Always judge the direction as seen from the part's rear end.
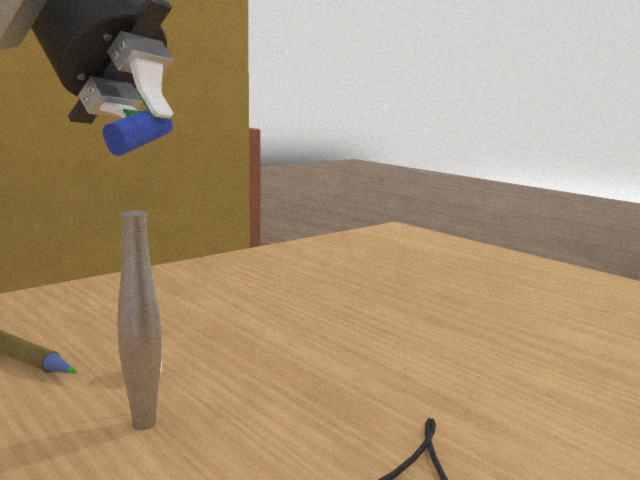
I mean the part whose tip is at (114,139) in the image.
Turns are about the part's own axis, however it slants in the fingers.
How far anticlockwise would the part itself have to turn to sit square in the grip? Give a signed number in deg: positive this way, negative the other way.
-30
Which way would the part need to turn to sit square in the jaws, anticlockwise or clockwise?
Clockwise
